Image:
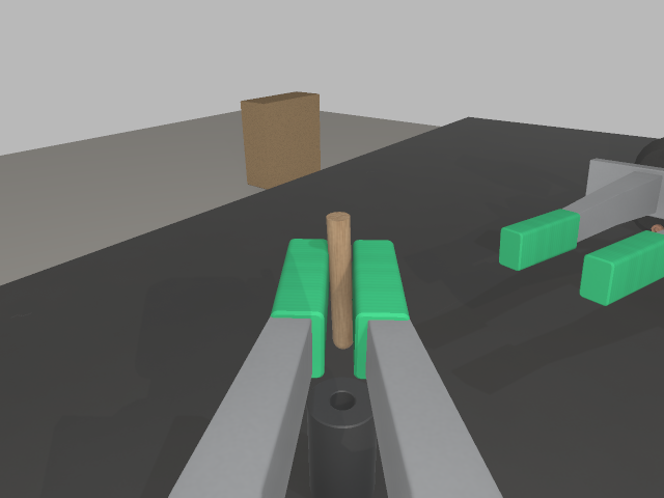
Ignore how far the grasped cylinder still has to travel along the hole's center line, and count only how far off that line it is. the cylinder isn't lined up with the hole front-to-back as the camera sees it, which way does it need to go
back, away from the camera

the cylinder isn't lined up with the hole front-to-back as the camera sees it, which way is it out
forward, toward the camera

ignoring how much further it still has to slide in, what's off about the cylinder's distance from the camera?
it's too close

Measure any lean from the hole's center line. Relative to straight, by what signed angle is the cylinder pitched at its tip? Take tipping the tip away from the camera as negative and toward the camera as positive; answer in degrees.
-2°

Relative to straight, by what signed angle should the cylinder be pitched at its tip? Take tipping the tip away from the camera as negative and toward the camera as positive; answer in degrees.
+2°

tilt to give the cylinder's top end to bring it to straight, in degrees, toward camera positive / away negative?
-2°

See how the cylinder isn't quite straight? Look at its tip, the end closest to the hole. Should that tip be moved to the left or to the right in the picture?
Left

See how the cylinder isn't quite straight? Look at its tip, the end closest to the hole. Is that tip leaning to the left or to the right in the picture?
Right

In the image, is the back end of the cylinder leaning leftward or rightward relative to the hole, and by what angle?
Leftward, 2°
